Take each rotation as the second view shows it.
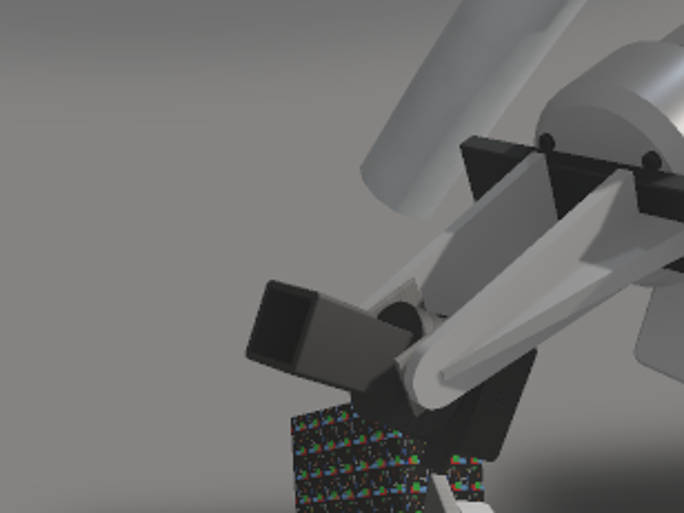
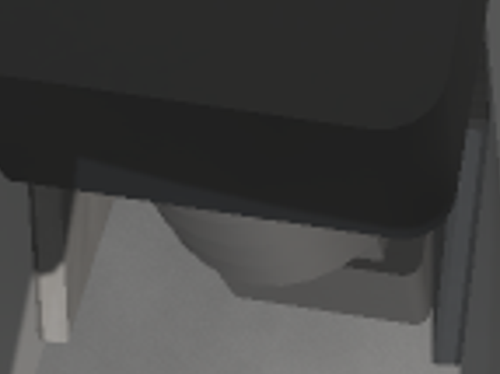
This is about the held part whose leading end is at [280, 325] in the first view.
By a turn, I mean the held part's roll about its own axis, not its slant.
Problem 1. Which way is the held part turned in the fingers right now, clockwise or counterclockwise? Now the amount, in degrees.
Clockwise, 6°
